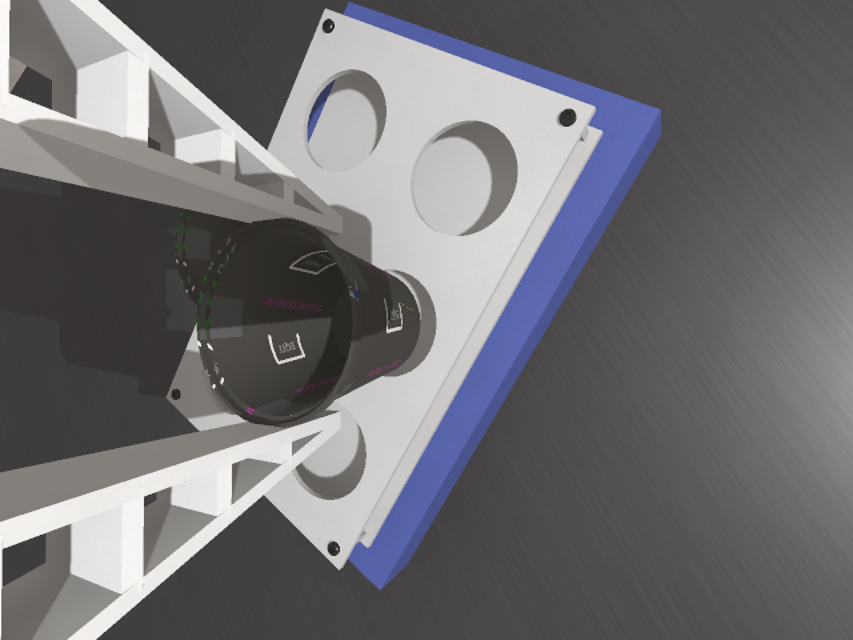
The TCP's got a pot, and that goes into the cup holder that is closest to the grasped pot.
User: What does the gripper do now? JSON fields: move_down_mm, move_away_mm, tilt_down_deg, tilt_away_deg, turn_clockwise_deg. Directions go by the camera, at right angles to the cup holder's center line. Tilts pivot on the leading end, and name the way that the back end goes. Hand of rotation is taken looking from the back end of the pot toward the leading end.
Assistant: {"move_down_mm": 0.0, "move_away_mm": 0.2, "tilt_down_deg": 0, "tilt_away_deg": 0, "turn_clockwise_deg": 0}
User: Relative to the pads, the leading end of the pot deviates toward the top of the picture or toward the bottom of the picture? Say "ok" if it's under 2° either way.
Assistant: ok
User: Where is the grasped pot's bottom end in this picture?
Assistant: (374, 323)
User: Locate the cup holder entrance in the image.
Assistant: (387, 323)
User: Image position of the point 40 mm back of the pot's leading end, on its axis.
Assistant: (289, 322)
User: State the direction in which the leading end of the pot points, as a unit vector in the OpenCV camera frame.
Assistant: [0.44, 0.01, 0.90]
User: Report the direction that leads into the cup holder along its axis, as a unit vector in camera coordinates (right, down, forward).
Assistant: [0.44, 0.01, 0.90]
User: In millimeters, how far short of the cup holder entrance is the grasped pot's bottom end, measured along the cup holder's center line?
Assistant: 9.1 mm
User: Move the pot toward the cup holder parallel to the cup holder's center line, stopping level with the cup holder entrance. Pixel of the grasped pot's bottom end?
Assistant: (388, 323)
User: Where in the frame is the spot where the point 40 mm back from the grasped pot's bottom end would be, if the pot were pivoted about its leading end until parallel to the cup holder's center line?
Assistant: (289, 322)
